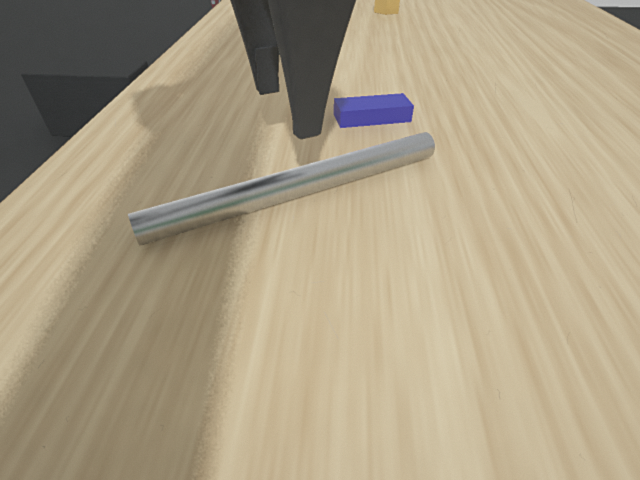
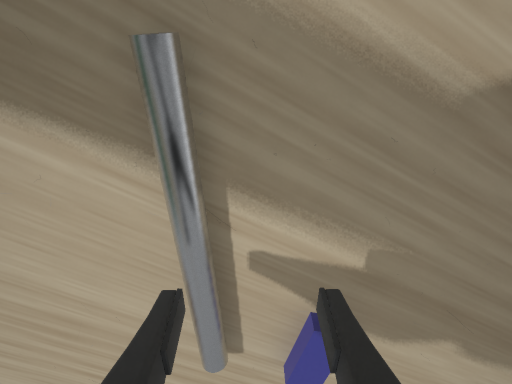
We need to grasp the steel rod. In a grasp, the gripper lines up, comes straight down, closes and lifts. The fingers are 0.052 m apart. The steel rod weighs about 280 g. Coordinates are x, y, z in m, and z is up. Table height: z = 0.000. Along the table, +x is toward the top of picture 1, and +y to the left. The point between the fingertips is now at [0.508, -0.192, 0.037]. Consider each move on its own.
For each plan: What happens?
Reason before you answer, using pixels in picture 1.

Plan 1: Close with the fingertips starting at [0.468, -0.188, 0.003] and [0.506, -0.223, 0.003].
Open fingertips: [277, 204] and [340, 166]
Their height above the table: 0.003 m
Way in: a finger hits the steel rod at [267, 181].
Answer: A finger hits the steel rod on the way in.

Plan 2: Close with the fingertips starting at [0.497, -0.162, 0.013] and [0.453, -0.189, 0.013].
Open fingertips: [234, 159] and [275, 207]
Their height above the table: 0.013 m
Way in: clear.
The fingers overlap it by 0.004 m from their tips.
They meet a corner or a slope.
That's too steep for friction to hold.
Answer: It slips out of the fingers as they lift.
